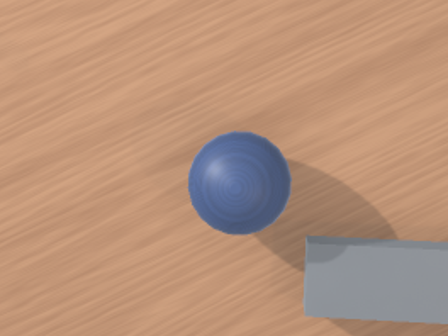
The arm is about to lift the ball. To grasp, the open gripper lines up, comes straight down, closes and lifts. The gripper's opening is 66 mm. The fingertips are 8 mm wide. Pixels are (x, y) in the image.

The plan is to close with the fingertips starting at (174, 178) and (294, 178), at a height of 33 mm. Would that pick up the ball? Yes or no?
Yes
